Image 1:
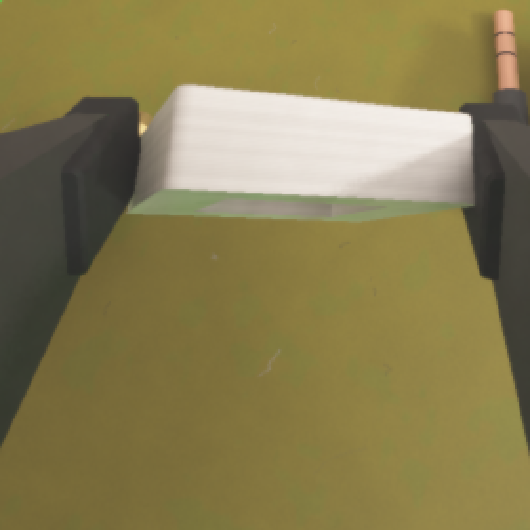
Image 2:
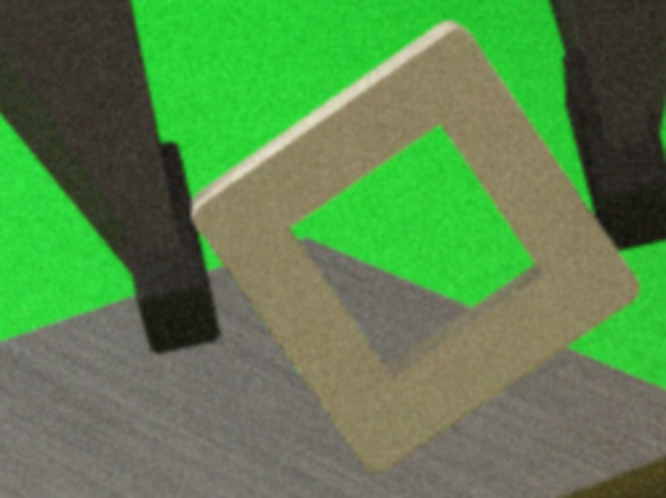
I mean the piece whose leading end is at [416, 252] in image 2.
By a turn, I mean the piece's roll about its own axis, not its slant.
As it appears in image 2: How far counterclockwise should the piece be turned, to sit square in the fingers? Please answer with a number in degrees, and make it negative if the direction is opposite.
-22

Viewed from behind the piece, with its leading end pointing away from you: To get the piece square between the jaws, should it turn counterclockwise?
yes

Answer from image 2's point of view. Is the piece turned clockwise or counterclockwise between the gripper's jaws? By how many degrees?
counterclockwise, 22 degrees
